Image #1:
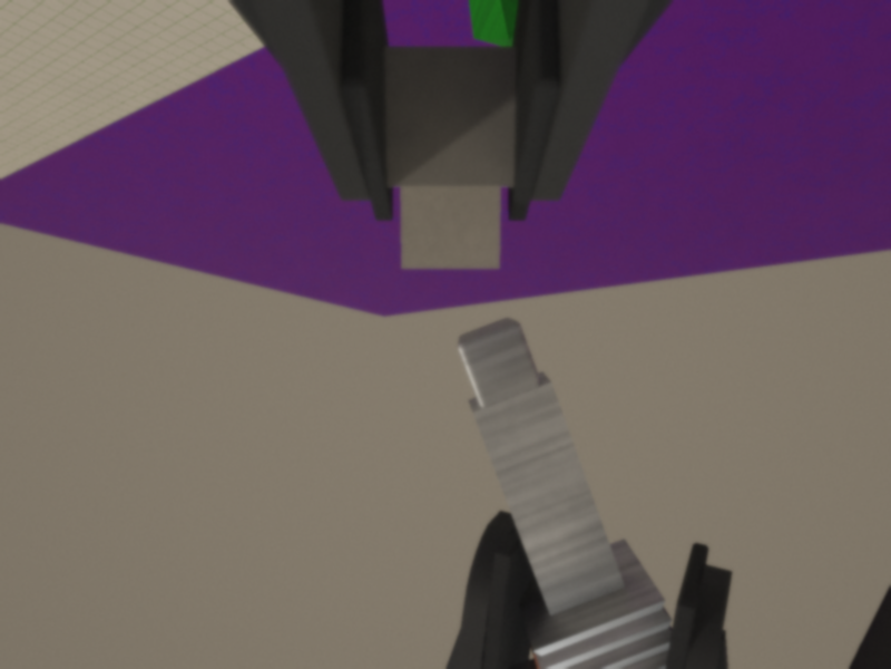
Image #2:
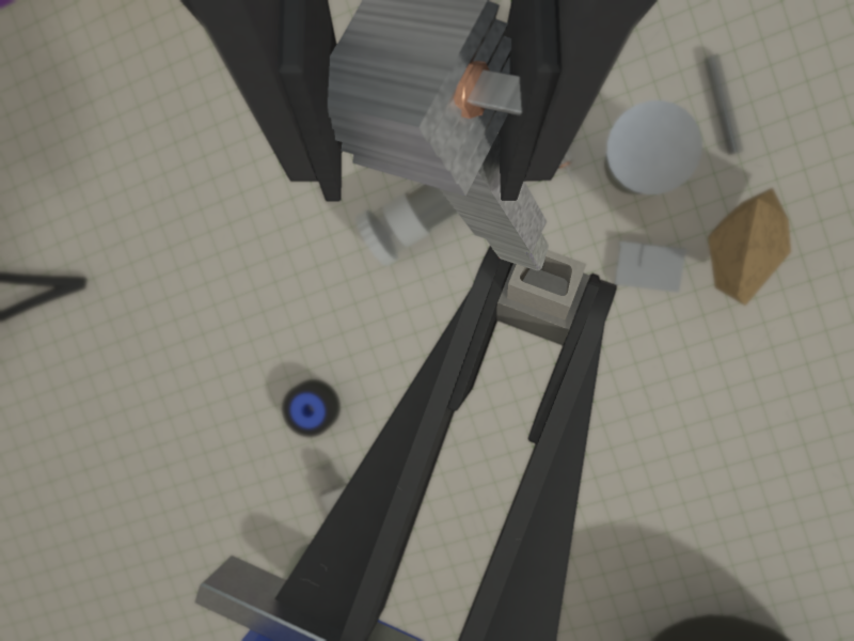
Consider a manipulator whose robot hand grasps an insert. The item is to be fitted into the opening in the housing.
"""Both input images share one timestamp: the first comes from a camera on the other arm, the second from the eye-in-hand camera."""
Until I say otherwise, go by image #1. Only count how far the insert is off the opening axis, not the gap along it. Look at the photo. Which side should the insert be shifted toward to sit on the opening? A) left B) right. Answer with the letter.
A

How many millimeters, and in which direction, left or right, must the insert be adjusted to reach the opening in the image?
5 mm, left

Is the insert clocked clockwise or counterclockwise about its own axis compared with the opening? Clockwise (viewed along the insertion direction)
clockwise

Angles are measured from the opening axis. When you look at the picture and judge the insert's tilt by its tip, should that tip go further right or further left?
The tip should go further right.

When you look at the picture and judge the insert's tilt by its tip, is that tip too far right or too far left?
The tip is too far left.

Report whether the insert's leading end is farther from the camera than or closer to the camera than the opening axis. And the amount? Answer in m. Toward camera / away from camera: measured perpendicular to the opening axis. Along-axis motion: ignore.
0.000 m

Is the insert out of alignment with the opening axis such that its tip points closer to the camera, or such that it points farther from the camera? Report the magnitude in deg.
closer, 1.0°

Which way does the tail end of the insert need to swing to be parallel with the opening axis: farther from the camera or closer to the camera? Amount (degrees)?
closer, 1.0°

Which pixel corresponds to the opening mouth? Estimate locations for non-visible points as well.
(450, 264)

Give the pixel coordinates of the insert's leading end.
(485, 329)

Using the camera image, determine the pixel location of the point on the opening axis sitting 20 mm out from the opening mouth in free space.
(450, 413)

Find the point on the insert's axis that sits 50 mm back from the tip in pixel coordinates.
(604, 648)

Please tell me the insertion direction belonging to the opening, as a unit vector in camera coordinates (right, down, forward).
[0.00, -0.98, -0.21]

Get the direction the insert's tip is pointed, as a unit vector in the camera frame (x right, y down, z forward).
[-0.35, -0.91, -0.21]

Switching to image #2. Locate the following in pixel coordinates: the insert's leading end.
(525, 252)

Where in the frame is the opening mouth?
(547, 273)

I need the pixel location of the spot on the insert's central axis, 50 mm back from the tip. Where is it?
(406, 70)

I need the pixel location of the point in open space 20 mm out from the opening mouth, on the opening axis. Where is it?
(556, 236)

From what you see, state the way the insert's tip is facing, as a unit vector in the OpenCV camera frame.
[0.39, 0.35, 0.85]

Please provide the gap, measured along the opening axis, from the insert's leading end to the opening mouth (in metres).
0.009 m

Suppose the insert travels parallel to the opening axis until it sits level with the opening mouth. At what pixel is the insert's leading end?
(523, 266)

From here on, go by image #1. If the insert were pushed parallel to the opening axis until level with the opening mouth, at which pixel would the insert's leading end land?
(486, 264)
